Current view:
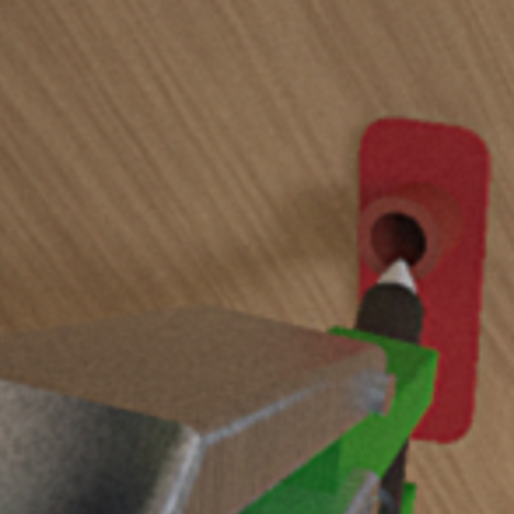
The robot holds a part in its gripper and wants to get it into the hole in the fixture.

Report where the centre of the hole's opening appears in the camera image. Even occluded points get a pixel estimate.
(398, 240)
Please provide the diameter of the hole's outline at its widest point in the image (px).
61
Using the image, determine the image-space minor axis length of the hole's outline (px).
53
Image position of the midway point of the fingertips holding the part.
(373, 433)
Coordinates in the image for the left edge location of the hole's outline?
(370, 240)
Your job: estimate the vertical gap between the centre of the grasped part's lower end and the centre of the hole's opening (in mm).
1.6
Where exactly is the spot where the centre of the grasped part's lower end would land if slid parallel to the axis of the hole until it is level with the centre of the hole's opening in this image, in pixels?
(402, 264)
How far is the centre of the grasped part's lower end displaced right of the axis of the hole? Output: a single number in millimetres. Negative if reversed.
0.3
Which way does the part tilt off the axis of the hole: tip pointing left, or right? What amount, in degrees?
10 degrees left
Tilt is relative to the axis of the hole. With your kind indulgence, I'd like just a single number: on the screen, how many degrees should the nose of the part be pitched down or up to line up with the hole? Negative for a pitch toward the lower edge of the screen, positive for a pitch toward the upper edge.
-11°
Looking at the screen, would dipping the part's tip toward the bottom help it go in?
Yes
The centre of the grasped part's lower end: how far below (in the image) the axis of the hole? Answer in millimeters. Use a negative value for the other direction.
5.1
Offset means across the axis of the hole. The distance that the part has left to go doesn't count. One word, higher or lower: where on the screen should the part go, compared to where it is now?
higher
